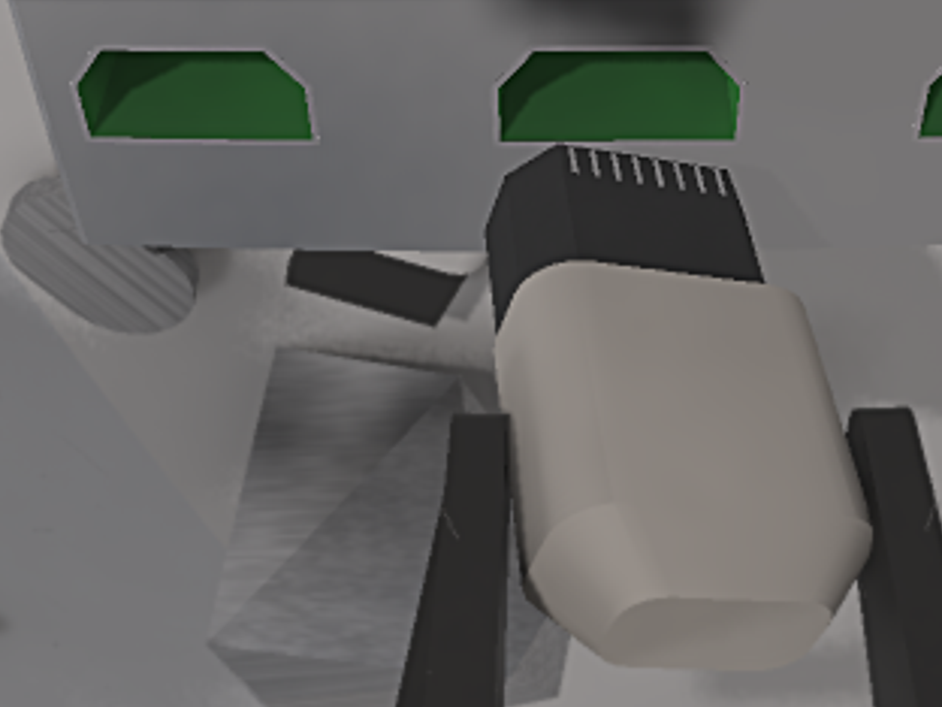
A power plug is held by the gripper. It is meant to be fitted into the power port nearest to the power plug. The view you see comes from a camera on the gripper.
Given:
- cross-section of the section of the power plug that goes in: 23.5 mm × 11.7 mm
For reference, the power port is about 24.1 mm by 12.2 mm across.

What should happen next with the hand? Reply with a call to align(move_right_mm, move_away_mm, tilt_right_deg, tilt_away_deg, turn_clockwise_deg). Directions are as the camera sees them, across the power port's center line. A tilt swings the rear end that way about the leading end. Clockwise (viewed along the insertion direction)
align(0.1, 0.0, -7, 3, -18)
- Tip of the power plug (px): x=623, y=201
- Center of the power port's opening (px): x=619, y=97
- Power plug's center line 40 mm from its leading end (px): x=700, y=561
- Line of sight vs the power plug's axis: 44 deg
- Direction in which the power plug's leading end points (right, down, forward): [-0.12, -0.56, 0.82]
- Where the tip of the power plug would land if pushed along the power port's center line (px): x=618, y=97
